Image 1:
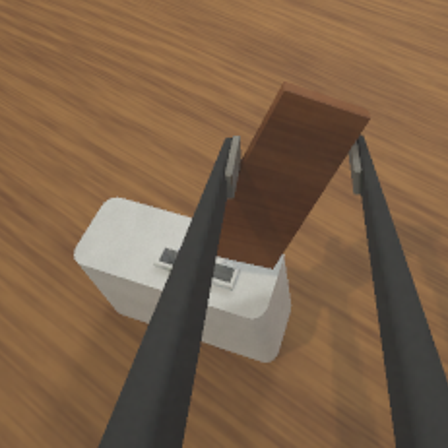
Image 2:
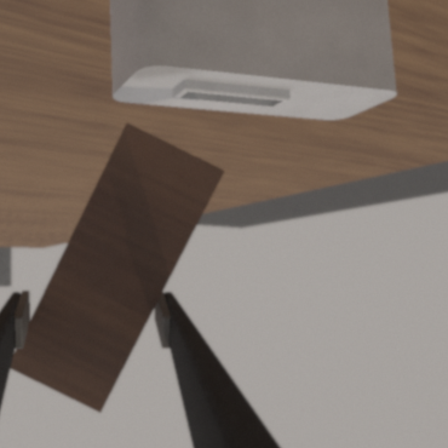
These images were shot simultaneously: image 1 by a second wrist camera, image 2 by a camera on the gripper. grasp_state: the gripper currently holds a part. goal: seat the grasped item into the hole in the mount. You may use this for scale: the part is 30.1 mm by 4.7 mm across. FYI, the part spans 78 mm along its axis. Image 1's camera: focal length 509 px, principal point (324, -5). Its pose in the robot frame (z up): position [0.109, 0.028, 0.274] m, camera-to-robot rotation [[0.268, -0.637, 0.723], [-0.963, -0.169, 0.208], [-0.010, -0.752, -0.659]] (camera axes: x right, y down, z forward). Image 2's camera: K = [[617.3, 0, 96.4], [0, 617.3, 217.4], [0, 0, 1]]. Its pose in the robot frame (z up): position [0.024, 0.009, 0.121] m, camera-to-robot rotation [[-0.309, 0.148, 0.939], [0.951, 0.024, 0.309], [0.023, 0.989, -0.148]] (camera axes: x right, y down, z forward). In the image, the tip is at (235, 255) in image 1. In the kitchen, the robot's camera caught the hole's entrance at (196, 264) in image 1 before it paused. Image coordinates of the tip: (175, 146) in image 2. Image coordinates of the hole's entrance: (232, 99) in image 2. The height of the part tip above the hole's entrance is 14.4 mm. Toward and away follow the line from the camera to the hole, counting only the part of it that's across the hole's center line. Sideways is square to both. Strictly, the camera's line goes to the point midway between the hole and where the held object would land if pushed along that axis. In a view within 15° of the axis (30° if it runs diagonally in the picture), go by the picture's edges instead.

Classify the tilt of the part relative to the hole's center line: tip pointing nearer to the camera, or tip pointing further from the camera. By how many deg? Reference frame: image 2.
10° nearer
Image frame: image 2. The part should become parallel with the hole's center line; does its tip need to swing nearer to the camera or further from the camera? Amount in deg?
10° further
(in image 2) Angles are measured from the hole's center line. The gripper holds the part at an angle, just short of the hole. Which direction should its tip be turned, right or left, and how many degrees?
Left, 30 degrees
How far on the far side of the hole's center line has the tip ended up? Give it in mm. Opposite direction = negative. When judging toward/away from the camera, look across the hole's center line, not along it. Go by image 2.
-6.2
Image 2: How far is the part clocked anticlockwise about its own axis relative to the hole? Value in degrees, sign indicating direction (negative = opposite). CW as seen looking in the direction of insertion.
18
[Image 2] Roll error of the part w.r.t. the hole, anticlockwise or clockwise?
anticlockwise
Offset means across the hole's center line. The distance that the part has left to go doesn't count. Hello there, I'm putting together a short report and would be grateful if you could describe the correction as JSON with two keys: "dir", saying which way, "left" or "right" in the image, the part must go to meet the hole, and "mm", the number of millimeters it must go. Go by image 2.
{"dir": "right", "mm": 16.5}
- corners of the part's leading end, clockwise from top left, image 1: (197, 240), (272, 258), (272, 269), (195, 252)
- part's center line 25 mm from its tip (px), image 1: (261, 211)
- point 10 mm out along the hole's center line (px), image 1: (192, 254)
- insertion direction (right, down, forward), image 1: [0.01, 0.75, 0.66]
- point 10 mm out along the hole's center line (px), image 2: (234, 133)
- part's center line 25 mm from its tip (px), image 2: (135, 226)
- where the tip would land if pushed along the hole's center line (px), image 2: (173, 97)
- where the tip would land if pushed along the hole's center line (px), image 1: (240, 270)
